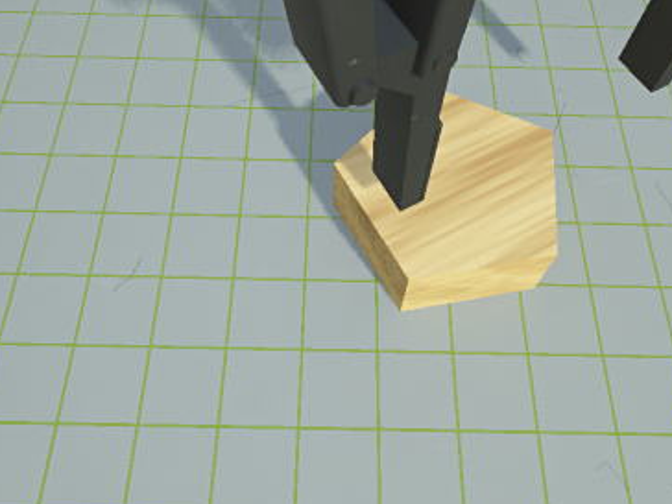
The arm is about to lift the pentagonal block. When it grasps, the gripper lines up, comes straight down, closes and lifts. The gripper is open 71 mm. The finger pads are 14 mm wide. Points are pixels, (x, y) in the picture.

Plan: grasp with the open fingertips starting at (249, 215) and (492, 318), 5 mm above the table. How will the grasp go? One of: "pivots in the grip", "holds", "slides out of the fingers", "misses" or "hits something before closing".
slides out of the fingers
